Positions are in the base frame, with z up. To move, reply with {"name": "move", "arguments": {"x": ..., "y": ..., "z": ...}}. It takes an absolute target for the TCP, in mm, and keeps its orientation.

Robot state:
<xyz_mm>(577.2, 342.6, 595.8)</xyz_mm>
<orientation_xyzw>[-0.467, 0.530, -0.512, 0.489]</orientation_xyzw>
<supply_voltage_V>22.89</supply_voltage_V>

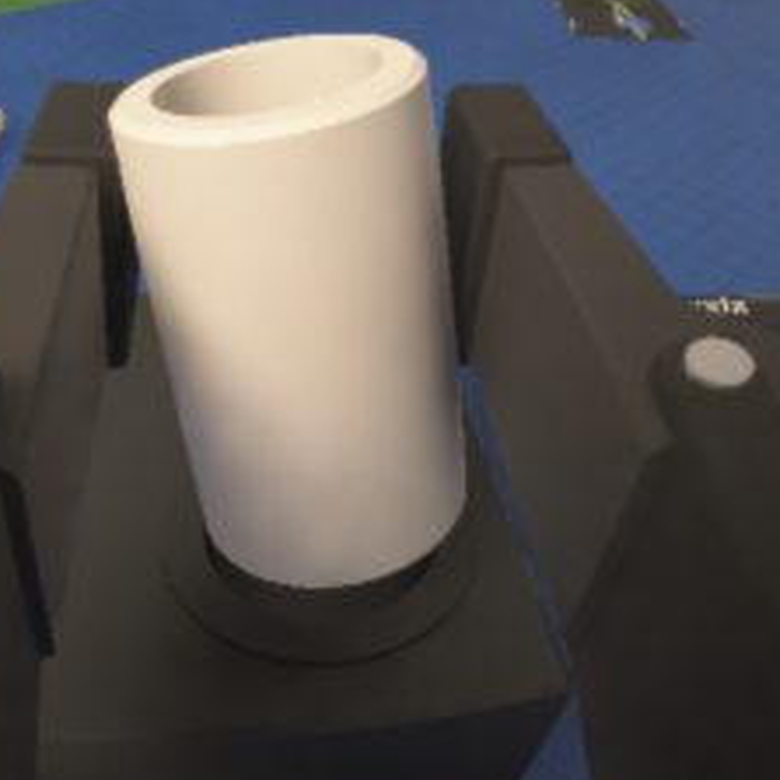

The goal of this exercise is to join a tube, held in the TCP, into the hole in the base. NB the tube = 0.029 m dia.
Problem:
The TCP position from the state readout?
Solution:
(577.2, 342.6, 595.8)
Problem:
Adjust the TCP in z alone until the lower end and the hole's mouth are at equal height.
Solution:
{"name": "move", "arguments": {"x": 577.2, "y": 342.6, "z": 582.4}}
